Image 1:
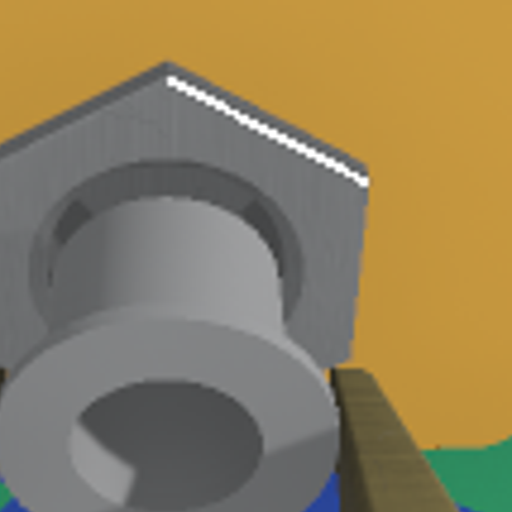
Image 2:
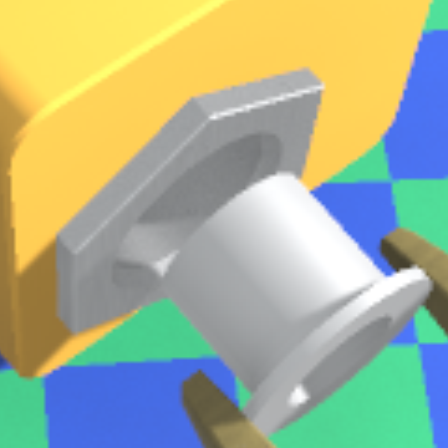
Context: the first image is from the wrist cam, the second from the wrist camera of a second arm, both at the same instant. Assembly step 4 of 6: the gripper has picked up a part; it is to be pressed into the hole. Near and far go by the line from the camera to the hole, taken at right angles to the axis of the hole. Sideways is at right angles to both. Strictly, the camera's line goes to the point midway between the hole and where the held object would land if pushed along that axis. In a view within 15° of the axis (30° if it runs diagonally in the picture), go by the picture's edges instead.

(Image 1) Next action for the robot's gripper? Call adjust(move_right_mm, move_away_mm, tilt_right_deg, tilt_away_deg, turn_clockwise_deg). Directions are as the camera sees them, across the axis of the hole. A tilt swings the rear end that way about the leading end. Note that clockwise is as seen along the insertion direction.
adjust(0.0, 3.2, 0, -2, 0)
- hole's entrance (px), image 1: (165, 276)
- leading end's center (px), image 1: (165, 289)
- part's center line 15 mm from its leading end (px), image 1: (165, 388)
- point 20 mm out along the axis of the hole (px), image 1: (165, 398)
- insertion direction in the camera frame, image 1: [-0.03, -0.56, 0.83]
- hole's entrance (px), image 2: (198, 212)
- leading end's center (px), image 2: (229, 234)
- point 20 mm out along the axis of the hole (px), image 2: (291, 316)
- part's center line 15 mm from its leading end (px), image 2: (300, 315)
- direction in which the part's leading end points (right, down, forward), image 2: [-0.61, -0.76, 0.22]
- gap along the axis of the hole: 6.4 mm
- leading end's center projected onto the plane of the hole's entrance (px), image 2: (199, 201)
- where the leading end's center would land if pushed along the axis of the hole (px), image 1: (165, 253)
